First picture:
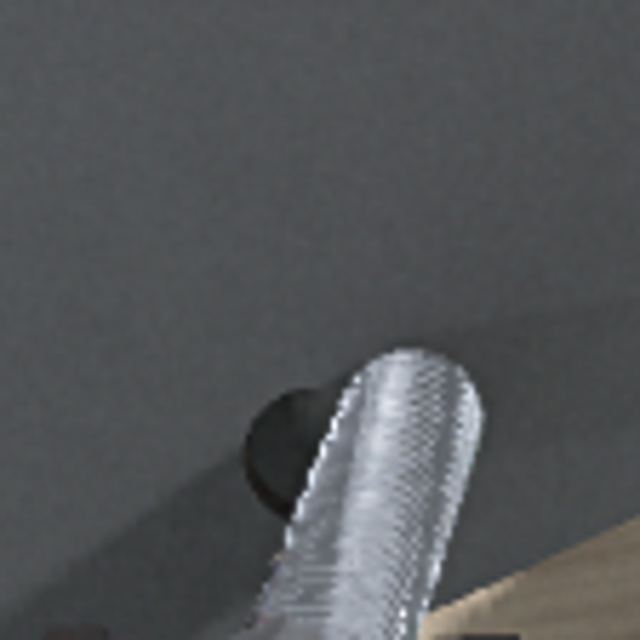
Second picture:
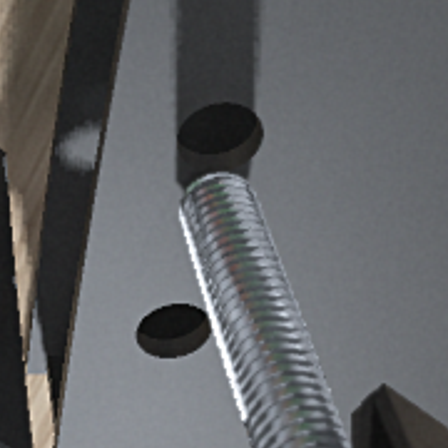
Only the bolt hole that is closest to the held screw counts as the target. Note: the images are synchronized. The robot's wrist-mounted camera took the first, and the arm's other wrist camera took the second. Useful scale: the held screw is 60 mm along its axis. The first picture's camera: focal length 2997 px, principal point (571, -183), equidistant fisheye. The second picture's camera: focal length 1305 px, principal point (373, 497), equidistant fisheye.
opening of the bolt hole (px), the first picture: (319, 458)
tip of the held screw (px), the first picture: (414, 412)
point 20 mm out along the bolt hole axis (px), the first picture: (294, 564)
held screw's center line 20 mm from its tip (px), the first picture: (373, 522)
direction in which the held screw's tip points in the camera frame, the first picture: [0.08, -0.17, 0.98]
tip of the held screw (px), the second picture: (216, 202)
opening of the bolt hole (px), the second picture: (220, 138)
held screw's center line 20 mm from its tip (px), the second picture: (250, 301)
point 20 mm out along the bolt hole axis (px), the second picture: (249, 244)
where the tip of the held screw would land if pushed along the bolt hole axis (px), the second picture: (213, 190)
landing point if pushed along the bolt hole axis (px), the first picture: (415, 401)

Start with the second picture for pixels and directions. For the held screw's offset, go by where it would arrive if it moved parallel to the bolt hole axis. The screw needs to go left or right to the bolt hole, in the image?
Right

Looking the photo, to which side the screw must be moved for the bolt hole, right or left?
Right

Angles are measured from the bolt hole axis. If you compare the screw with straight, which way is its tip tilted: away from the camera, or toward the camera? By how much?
Away from the camera, 4 degrees

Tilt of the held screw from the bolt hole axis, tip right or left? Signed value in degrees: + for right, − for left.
-3

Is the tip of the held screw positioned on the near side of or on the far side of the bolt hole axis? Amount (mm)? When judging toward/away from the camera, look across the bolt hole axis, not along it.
7.9 mm to the far side
